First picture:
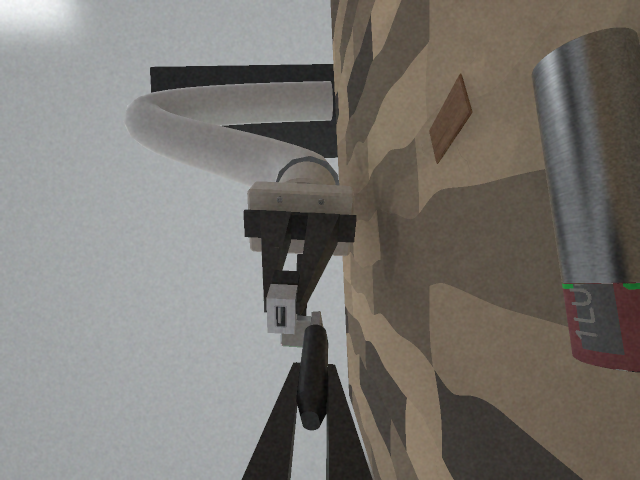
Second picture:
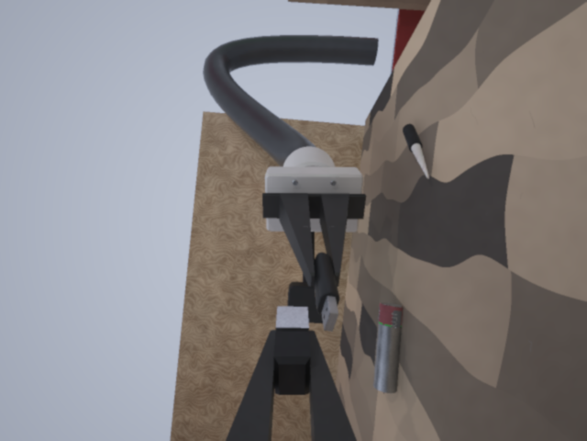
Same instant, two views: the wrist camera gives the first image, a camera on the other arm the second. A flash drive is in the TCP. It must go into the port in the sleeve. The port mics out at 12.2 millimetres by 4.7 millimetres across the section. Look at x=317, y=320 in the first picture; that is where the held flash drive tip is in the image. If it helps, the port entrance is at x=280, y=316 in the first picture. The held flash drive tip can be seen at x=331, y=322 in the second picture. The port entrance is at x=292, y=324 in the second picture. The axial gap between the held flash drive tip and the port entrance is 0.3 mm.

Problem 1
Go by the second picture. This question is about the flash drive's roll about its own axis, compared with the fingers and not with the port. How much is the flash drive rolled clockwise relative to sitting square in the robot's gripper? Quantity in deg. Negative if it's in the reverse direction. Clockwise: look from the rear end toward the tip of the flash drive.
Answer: -11
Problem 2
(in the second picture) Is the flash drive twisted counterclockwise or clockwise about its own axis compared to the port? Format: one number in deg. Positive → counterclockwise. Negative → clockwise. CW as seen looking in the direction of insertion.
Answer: 11
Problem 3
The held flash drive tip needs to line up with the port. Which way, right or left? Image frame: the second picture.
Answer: Left
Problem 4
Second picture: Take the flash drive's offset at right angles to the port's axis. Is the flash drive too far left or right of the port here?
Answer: right
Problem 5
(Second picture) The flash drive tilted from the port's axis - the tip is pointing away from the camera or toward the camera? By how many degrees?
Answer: Away, 2°
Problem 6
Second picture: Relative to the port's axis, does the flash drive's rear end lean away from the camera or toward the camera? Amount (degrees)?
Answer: Toward, 2°
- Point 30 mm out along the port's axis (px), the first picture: x=271, y=362
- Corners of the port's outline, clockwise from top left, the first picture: x=276, y=306, x=285, y=307, x=285, y=326, x=276, y=326
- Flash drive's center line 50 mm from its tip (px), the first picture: x=311, y=411
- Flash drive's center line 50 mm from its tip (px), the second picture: x=321, y=262
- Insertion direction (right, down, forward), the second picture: [0.00, 0.43, -0.90]
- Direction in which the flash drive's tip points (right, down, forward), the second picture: [0.01, 0.45, -0.89]
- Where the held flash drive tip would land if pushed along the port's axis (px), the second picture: x=331, y=323
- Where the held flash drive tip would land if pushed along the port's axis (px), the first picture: x=317, y=320
